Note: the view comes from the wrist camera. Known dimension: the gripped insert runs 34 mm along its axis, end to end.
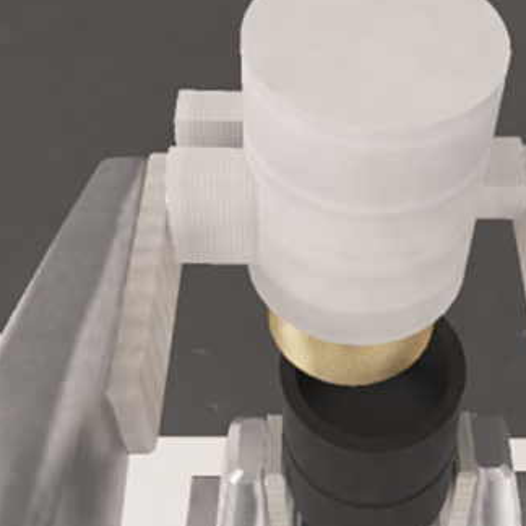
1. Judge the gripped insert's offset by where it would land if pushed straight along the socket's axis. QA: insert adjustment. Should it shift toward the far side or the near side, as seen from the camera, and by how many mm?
Far side, 1.6 mm
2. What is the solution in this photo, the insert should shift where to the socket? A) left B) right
B
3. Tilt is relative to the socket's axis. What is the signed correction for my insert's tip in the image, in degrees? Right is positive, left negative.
2.8°
